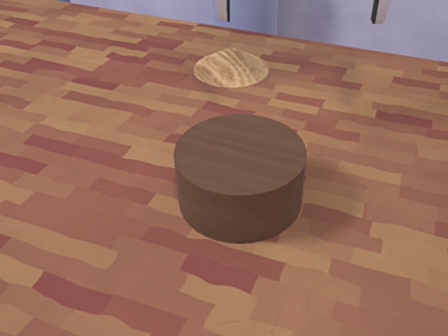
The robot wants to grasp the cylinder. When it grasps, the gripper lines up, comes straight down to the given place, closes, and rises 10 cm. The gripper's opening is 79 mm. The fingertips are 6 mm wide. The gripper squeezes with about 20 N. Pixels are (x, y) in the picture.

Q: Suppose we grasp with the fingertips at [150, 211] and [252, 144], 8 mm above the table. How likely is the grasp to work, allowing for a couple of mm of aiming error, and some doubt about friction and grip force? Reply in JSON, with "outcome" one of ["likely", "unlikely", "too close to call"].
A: {"outcome": "too close to call"}
